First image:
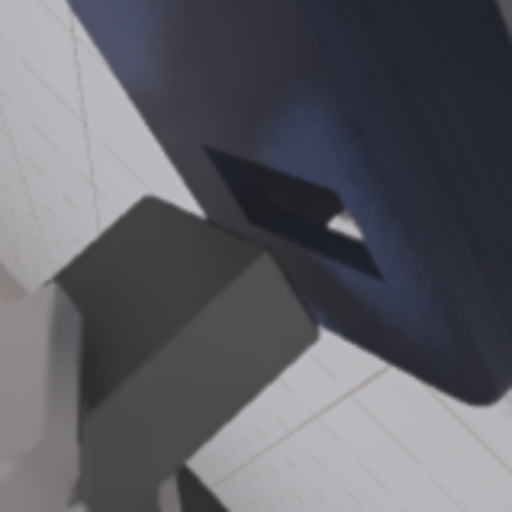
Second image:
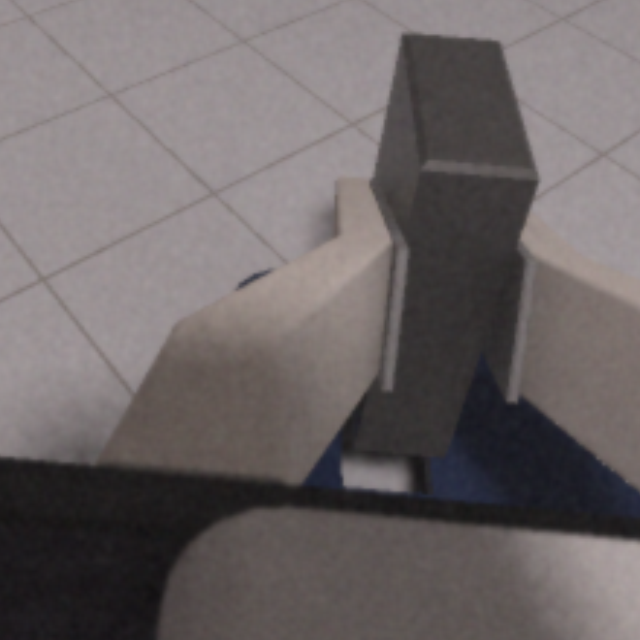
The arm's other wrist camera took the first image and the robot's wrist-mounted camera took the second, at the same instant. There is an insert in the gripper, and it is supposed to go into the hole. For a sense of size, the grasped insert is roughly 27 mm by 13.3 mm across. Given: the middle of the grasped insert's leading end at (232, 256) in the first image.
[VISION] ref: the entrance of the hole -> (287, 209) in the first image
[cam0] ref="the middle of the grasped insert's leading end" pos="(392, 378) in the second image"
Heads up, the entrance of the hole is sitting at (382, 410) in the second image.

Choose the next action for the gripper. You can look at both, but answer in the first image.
It's lined up and straight, so slide it straight in.
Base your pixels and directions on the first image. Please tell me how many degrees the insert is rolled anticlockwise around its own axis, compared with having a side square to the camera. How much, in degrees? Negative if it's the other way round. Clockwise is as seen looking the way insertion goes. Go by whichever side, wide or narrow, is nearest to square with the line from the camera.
-33.8
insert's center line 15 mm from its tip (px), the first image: (137, 341)
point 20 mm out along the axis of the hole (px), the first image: (161, 322)
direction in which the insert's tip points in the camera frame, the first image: [0.74, -0.67, 0.08]
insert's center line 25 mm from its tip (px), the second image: (419, 272)
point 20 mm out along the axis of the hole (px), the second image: (402, 332)
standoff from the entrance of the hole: 8.6 mm
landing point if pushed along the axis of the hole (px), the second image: (383, 410)
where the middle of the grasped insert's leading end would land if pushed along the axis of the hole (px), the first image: (286, 207)
